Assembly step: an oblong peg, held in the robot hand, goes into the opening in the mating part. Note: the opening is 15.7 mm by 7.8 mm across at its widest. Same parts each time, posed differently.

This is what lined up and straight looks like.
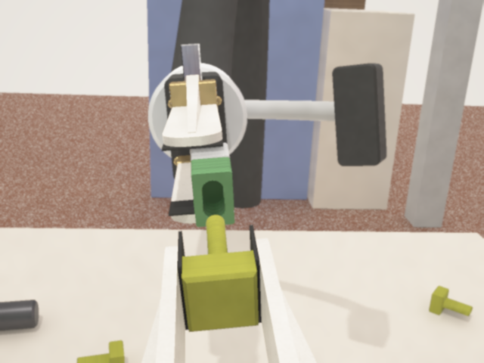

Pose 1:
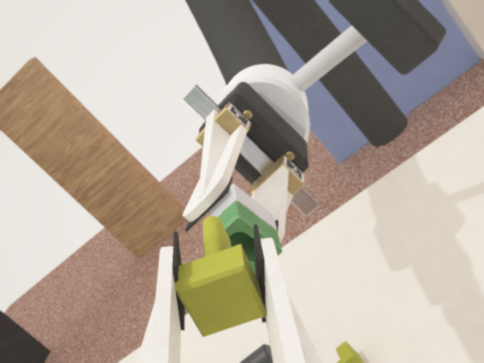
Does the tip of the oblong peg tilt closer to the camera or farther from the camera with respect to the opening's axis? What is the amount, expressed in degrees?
0°
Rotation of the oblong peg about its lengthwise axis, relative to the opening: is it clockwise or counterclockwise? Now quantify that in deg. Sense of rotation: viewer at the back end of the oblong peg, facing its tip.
clockwise, 26°
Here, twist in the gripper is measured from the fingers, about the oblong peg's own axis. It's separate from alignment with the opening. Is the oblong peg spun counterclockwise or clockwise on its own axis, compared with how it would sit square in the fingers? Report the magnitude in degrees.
counterclockwise, 18°
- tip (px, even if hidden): (216, 231)

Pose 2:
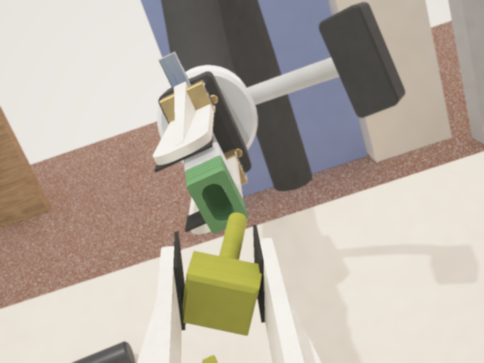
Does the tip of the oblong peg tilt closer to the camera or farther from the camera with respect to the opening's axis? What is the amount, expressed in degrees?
closer, 4°
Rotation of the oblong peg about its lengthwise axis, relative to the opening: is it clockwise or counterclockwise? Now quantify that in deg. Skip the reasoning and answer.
clockwise, 31°
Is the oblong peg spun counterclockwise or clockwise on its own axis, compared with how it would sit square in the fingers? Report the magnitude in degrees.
clockwise, 10°
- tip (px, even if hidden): (236, 227)

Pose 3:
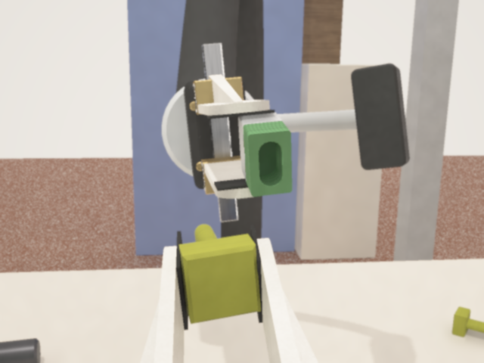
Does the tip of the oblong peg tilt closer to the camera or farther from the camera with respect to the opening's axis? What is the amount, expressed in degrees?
farther, 9°
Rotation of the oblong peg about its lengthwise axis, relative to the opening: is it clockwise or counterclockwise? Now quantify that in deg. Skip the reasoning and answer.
0°
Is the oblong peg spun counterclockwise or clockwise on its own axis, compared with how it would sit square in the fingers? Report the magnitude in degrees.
counterclockwise, 1°
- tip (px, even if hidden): (204, 243)

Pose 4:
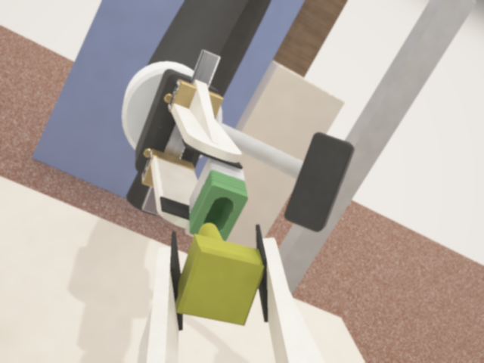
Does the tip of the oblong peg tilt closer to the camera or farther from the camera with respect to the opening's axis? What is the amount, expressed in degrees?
farther, 14°
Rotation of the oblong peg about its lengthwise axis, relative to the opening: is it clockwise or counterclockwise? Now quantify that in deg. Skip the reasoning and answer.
counterclockwise, 3°
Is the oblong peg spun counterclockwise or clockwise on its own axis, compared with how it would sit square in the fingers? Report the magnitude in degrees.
clockwise, 22°
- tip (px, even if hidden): (204, 241)

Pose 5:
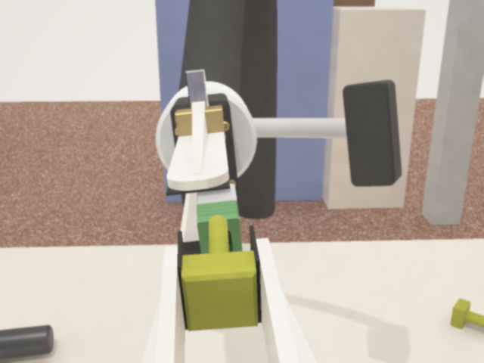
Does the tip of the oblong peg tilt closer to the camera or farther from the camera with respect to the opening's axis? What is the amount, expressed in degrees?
0°
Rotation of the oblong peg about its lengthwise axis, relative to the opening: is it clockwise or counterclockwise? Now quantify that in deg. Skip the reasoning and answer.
clockwise, 2°
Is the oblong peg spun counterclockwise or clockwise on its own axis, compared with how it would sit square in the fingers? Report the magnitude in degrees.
0°
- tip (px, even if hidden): (218, 231)

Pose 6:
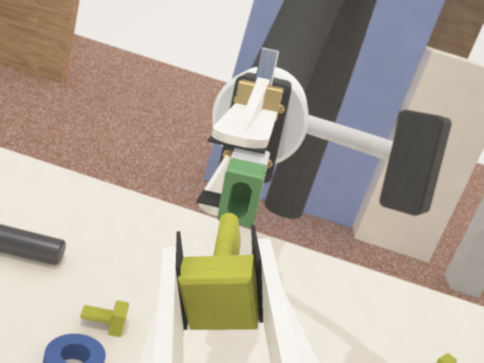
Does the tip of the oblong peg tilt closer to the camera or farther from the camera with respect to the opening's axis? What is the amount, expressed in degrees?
closer, 3°
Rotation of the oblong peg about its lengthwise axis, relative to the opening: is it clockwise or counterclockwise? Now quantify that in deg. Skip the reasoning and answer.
counterclockwise, 15°
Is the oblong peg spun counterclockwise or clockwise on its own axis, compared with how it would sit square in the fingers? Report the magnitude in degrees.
counterclockwise, 4°
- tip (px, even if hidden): (230, 228)

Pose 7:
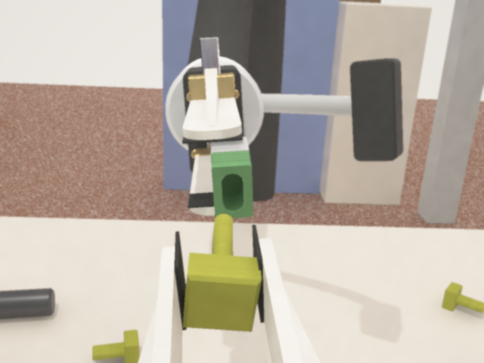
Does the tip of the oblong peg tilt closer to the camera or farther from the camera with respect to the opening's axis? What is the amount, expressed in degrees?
closer, 1°
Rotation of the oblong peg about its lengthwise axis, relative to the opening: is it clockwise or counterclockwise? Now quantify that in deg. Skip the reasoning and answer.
clockwise, 9°
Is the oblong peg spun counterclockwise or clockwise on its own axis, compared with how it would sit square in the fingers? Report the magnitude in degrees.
clockwise, 9°
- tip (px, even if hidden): (222, 229)
